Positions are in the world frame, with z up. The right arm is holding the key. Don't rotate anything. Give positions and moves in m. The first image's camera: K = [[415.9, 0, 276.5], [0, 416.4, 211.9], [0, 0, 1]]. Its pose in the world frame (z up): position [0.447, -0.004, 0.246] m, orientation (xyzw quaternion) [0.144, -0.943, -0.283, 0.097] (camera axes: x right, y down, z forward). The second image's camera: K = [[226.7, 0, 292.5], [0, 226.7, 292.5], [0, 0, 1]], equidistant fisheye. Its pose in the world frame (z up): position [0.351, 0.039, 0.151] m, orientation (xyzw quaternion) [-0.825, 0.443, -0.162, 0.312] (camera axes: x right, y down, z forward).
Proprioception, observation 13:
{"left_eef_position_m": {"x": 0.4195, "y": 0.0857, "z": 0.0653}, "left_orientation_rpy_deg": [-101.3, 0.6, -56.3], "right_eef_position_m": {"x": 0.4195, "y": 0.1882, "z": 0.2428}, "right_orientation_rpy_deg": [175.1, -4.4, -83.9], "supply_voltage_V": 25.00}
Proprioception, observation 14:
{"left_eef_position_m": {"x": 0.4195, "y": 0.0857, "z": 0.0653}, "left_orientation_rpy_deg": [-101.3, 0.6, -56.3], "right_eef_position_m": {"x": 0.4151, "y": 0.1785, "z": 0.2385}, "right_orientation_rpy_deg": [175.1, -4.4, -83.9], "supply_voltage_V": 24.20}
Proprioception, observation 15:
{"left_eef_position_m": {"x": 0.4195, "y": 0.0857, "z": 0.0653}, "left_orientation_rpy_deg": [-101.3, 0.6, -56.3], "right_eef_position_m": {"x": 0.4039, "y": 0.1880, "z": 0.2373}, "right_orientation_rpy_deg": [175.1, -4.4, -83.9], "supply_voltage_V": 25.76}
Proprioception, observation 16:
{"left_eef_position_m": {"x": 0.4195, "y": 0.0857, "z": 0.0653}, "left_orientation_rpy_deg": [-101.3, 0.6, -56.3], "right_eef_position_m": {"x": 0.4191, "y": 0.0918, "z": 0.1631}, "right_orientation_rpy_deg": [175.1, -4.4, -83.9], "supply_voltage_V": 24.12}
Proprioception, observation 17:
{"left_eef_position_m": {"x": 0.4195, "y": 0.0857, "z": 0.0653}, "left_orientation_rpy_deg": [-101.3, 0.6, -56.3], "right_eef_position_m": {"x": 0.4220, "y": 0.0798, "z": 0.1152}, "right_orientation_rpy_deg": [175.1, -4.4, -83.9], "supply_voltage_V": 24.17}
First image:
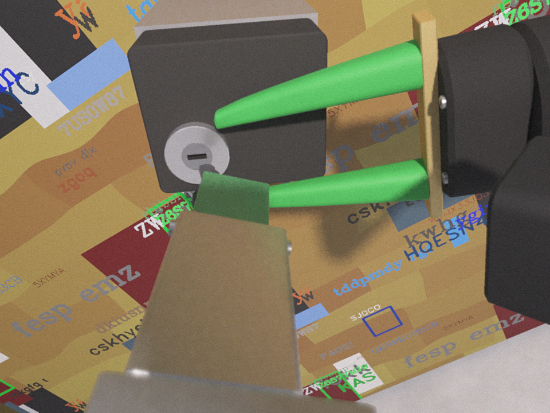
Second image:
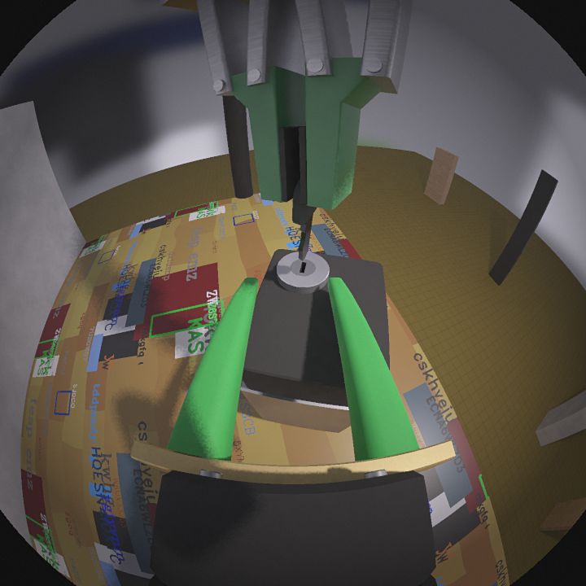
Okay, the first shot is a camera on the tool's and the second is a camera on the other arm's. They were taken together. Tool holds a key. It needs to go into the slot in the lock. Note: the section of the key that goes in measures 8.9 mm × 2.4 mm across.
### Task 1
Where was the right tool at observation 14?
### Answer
{"x": 0.4151, "y": 0.1785, "z": 0.2385}
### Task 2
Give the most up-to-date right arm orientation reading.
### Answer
[175.1, -4.4, -83.9]
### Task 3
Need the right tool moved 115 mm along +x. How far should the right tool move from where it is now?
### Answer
{"x": 0.1150, "y": 0.0000, "z": 0.0000}
